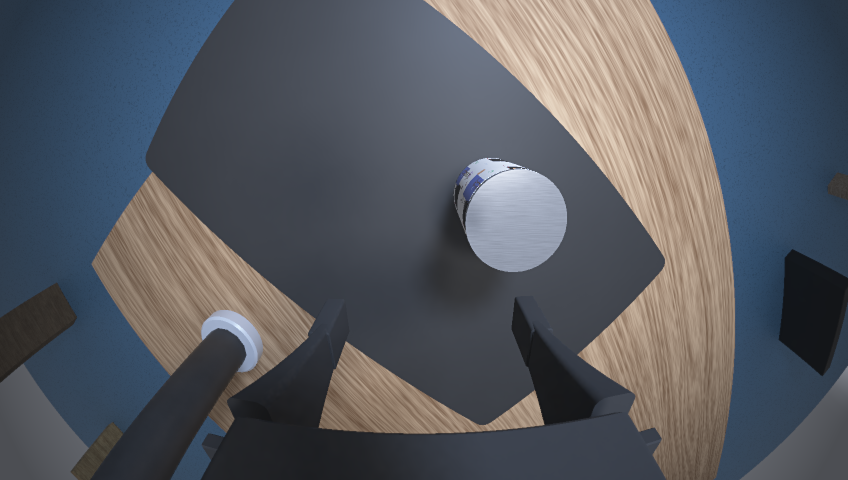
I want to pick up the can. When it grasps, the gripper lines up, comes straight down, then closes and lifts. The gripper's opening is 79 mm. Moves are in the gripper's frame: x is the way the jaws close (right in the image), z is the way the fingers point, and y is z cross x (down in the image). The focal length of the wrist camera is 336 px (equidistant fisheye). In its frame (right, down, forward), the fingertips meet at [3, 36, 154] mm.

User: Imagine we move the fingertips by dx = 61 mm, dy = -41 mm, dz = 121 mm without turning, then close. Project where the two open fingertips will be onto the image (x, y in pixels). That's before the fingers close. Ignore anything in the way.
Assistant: [456, 186] and [552, 187]

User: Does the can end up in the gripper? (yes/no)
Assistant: yes
